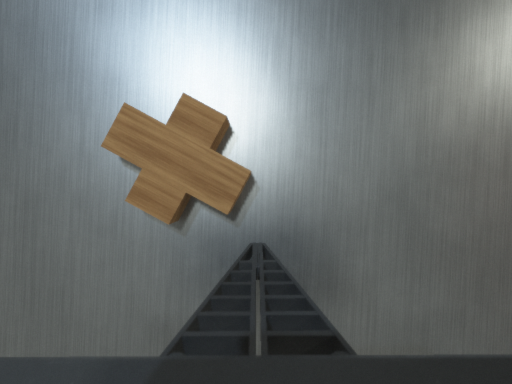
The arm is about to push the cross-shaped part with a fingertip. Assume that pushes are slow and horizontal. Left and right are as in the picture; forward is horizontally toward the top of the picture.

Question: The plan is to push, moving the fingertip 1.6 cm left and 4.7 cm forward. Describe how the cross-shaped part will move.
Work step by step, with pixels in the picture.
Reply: The push goes from (257, 248) to (230, 165).
In the picture, it goes mostly up.
The center of mass is at (180, 160).
The push's line passes right of the center of mass.
Pushing up, right of the center of mass, turns it counterclockwise.
Answer: It slides, and turns counterclockwise by about 20° (seen from above).
